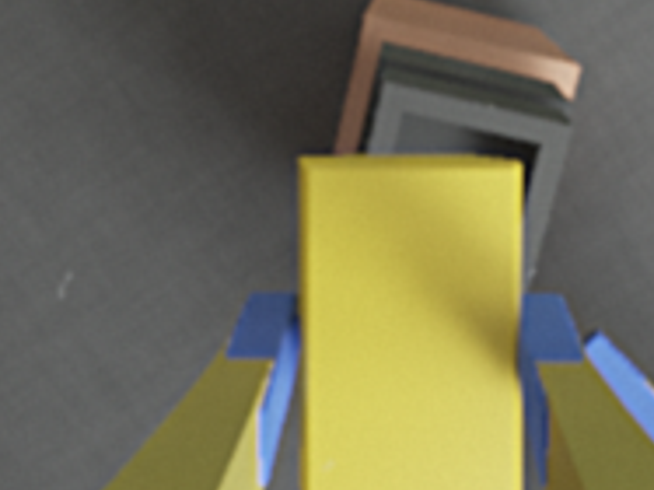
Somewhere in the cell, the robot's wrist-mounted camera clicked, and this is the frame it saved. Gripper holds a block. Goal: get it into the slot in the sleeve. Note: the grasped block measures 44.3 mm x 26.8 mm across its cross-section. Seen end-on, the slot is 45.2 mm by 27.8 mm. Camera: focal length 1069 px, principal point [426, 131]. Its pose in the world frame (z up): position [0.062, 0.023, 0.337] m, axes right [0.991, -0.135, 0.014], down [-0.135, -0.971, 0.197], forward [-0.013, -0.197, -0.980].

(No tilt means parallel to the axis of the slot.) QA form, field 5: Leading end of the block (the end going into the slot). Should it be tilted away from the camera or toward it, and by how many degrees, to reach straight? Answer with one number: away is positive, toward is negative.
-11°
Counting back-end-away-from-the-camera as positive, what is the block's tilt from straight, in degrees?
-11 degrees
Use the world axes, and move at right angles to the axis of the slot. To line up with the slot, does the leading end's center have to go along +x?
Yes
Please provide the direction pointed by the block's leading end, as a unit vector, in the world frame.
[-0.14, -0.18, -0.97]
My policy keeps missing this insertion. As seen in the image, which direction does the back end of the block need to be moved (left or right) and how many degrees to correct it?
Left, 7 degrees
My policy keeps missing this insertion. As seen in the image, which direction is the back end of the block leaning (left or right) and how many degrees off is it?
Right, 7 degrees
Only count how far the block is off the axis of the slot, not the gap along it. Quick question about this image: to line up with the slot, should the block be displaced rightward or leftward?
It should be displaced rightward.
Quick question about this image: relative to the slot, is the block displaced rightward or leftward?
It's displaced leftward.
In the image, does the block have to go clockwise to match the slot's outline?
Yes.
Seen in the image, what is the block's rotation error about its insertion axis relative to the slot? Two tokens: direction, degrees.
anticlockwise 13
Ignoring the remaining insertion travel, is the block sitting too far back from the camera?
No.
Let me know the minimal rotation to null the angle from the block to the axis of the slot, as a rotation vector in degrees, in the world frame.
[10, -8, 0]
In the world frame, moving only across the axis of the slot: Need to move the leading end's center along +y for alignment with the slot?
No
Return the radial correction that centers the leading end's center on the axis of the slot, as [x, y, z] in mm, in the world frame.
[9.7, -5.7, 0.0]
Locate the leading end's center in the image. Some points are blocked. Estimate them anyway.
[386, 301]
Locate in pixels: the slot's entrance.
[444, 236]
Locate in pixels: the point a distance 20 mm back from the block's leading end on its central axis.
[400, 324]
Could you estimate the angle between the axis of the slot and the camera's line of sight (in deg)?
17
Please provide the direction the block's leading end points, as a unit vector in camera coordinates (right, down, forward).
[-0.13, 0.00, 0.99]
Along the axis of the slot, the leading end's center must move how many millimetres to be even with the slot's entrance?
47.5 mm
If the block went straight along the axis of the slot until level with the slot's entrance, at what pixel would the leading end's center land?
[392, 215]
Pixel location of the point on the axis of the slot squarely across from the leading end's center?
[454, 327]
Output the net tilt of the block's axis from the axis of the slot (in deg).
13
